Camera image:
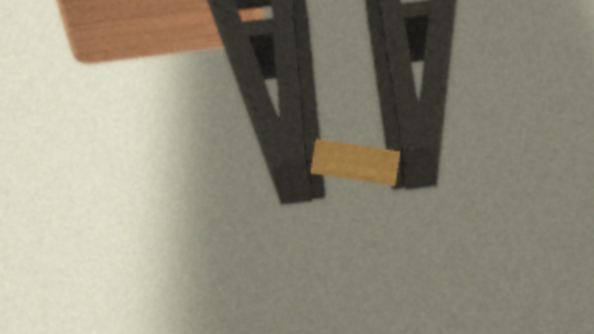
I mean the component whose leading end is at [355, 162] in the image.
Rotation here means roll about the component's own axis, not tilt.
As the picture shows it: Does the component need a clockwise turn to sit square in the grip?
no
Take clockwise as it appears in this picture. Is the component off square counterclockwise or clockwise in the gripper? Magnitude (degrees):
clockwise, 16 degrees
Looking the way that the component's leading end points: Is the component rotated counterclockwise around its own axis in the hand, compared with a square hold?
yes
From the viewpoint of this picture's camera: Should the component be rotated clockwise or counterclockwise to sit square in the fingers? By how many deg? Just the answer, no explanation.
counterclockwise, 16 degrees
